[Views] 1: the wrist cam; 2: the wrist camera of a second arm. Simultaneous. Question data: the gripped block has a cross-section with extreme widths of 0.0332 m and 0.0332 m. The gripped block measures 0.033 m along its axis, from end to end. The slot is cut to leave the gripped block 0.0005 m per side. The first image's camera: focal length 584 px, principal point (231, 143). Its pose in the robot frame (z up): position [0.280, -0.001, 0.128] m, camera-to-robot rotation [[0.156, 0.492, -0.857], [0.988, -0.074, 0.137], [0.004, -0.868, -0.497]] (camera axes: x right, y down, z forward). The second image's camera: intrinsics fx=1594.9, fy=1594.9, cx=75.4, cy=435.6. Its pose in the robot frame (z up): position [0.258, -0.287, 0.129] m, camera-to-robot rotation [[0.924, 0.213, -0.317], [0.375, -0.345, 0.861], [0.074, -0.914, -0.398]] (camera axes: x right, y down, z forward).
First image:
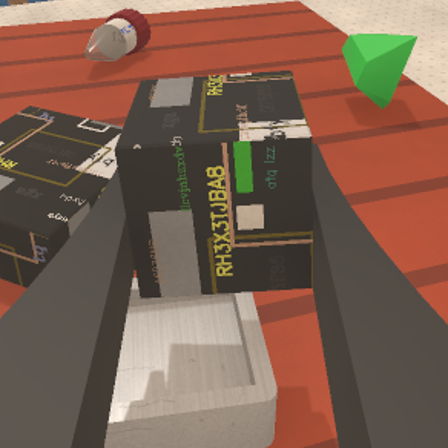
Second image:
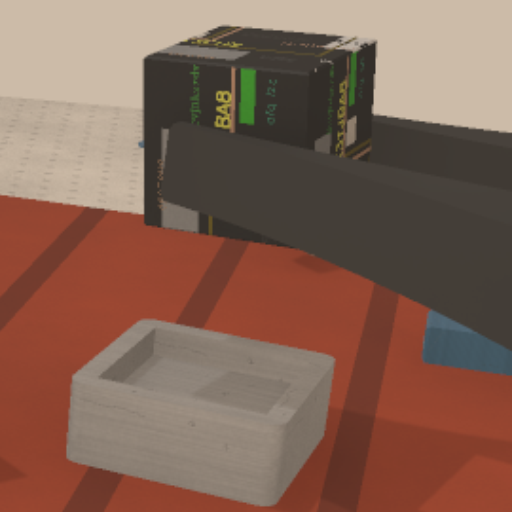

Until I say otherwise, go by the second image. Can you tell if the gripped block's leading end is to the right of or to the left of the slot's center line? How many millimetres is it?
6.1 mm right
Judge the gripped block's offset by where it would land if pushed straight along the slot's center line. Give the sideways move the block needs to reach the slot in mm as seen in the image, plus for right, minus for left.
-6.1 mm
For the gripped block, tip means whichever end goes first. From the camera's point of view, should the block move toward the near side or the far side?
Toward the near side.
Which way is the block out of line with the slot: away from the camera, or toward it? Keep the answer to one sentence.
It is out of line away from the camera.
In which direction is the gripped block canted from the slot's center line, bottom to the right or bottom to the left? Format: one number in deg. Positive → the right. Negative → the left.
5
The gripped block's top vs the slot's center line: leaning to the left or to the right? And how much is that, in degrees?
5° left
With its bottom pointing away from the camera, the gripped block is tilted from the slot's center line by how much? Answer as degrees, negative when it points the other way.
2
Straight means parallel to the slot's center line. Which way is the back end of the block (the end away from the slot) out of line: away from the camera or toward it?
Toward it
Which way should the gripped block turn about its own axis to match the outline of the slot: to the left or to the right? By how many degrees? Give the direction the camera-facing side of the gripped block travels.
8° right
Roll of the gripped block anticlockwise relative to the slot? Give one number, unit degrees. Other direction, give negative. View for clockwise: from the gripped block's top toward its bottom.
-8
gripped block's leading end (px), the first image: (226, 243)
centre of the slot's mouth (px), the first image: (173, 334)
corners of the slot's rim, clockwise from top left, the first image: (104, 292), (231, 278), (255, 384), (99, 405)
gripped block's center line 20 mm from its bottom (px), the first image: (219, 162)
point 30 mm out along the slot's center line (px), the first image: (167, 237)
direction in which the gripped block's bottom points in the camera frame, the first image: [0.07, 0.90, 0.44]
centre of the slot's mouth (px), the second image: (207, 368)
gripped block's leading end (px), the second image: (257, 214)
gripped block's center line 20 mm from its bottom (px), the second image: (260, 114)
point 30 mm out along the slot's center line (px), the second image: (224, 222)
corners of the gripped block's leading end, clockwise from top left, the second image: (146, 225), (219, 183), (364, 203), (300, 249)
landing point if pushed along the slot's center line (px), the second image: (240, 352)
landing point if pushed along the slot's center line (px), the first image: (226, 337)
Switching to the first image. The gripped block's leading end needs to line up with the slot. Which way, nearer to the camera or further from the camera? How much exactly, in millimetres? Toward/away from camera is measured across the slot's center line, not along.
1.9 mm further
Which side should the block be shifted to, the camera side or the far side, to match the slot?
The far side, 1.9 mm.
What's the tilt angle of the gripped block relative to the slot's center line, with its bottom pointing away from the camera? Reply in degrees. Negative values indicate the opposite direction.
-4
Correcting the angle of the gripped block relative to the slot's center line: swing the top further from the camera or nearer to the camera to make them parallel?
nearer
